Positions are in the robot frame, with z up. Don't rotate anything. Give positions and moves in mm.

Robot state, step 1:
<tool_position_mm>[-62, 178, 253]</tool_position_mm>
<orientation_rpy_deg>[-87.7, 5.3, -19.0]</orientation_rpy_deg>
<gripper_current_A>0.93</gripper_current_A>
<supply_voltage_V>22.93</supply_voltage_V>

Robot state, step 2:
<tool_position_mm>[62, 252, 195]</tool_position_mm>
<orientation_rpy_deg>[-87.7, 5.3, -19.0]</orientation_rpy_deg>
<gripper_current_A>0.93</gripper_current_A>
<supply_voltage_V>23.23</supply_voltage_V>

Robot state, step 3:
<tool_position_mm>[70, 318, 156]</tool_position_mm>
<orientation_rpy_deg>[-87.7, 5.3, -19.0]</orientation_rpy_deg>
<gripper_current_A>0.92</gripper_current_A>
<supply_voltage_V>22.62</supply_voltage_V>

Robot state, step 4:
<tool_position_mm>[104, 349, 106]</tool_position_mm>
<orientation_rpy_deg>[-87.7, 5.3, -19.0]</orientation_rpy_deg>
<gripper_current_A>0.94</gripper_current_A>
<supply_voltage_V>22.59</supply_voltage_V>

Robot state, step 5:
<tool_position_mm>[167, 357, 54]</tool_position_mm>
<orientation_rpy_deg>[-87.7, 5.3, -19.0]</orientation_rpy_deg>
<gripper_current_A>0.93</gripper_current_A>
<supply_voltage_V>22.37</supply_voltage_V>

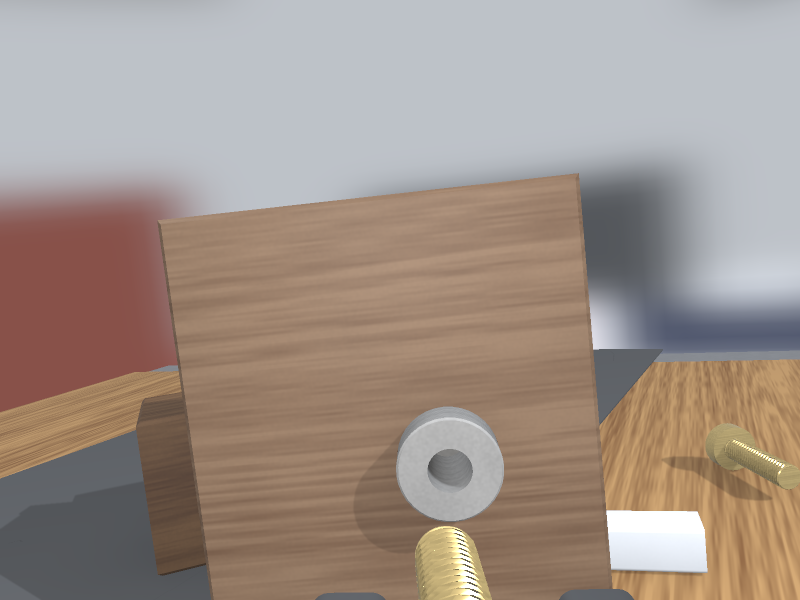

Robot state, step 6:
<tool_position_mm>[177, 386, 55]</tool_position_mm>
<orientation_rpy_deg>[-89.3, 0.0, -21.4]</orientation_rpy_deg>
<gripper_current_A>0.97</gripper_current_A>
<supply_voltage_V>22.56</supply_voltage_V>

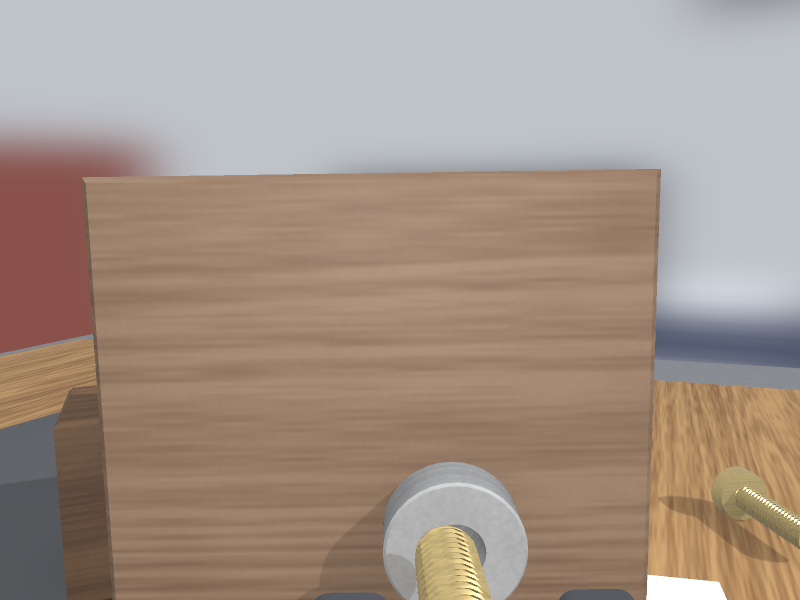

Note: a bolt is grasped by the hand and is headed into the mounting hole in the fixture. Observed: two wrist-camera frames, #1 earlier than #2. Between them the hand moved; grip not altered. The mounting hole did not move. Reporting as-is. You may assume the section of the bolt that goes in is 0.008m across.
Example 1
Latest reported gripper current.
0.97 A

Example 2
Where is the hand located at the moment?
[177, 386, 55]

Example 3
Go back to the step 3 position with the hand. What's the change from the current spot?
[-107, -68, 101]
